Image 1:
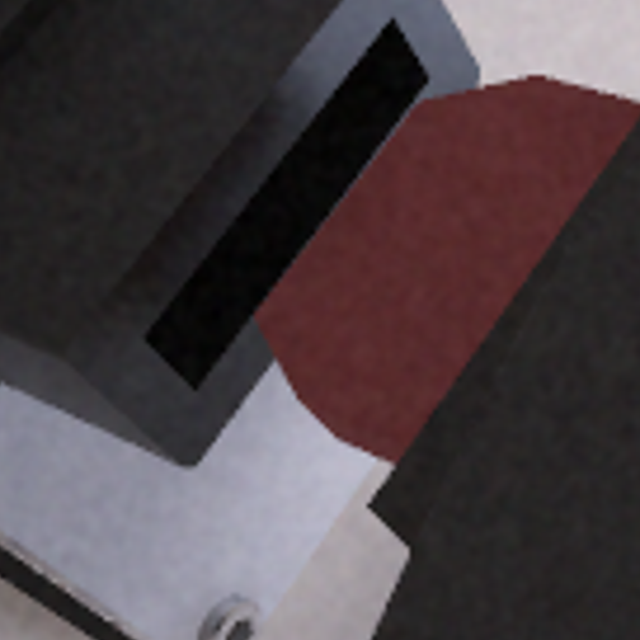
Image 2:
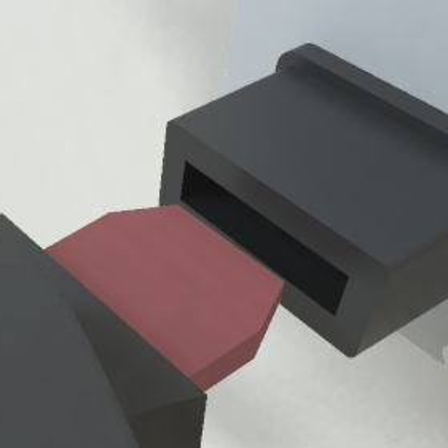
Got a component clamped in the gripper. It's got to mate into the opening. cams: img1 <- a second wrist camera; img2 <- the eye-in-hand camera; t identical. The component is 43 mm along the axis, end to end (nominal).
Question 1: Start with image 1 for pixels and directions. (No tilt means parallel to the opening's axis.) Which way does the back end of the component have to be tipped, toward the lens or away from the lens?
Away from the lens
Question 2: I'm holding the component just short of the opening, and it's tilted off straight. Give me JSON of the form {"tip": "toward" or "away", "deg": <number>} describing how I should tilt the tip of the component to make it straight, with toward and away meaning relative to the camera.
{"tip": "toward", "deg": 4}
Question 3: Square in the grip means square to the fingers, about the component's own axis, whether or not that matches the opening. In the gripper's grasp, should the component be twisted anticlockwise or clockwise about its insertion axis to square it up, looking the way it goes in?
Clockwise
